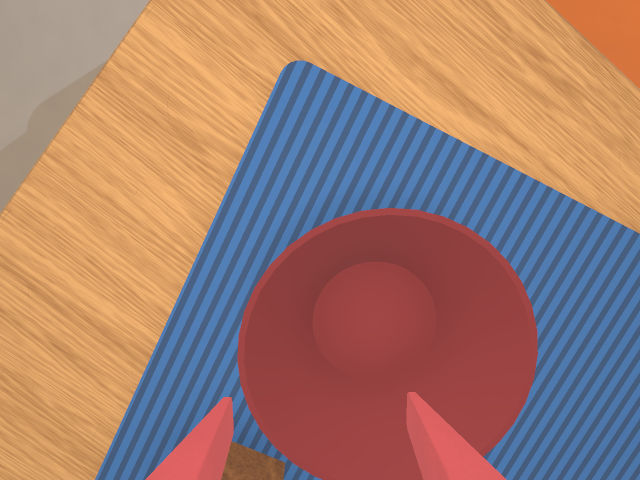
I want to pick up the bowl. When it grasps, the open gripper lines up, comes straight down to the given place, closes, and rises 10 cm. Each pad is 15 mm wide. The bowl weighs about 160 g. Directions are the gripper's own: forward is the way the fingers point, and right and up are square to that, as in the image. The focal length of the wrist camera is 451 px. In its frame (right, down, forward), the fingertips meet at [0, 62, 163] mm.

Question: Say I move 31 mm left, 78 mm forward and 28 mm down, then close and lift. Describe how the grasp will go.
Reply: It swings in the fingers, since they grip too far from its center of mass.

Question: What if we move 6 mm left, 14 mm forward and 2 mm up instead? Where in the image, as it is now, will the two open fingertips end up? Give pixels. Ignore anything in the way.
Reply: [222, 388] and [383, 384]

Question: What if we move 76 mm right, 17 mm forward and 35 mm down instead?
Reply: [428, 465] and [579, 461]

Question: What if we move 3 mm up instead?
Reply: [232, 405] and [406, 400]

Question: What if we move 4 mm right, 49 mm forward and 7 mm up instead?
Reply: [258, 341] and [393, 338]
